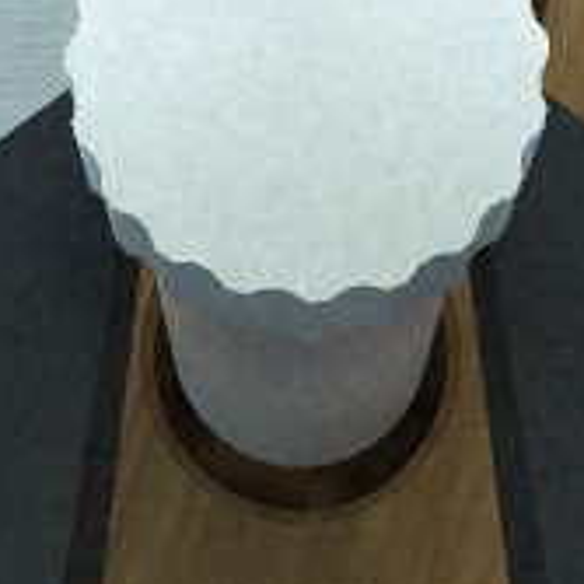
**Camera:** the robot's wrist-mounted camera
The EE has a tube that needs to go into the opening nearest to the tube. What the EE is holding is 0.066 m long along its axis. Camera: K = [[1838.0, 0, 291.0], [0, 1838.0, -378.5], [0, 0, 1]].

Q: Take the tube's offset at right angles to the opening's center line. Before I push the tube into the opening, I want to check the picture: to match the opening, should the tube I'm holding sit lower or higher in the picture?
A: lower
